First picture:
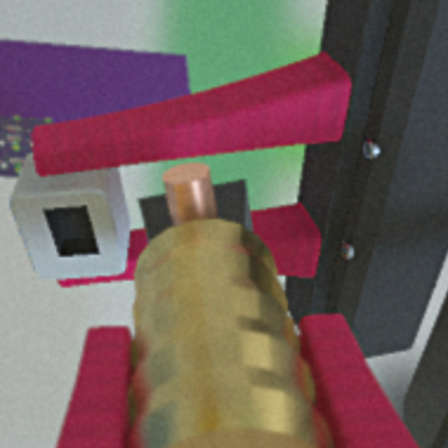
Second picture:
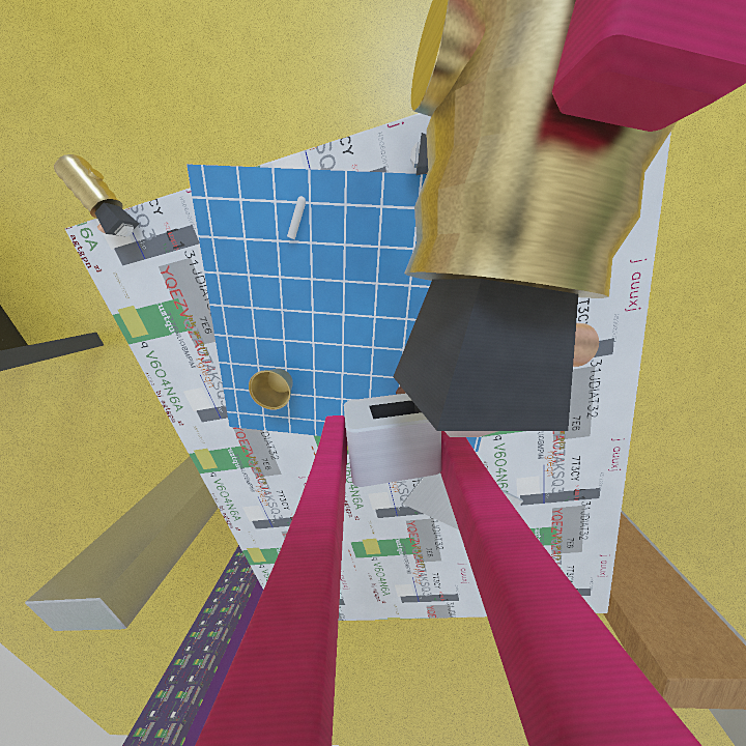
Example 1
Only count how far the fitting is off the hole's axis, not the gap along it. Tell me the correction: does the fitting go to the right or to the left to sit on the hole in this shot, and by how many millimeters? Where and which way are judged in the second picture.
To the left, 15.7 millimeters
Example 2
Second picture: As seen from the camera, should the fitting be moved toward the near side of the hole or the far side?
far
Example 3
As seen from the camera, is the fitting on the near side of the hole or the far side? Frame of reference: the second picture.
near
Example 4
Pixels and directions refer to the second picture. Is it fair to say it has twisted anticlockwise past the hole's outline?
Yes
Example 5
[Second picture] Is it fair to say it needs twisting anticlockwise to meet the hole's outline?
No
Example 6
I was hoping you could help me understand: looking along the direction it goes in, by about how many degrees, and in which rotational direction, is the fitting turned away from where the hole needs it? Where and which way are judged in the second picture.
4° counterclockwise
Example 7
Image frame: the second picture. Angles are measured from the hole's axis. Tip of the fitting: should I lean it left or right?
Right.
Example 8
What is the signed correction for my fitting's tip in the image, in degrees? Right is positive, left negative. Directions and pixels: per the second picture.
12°
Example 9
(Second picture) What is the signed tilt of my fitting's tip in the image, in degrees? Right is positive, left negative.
-12°
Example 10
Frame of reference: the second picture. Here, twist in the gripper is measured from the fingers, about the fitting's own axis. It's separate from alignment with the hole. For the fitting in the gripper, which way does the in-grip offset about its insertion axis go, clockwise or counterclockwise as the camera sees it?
counterclockwise
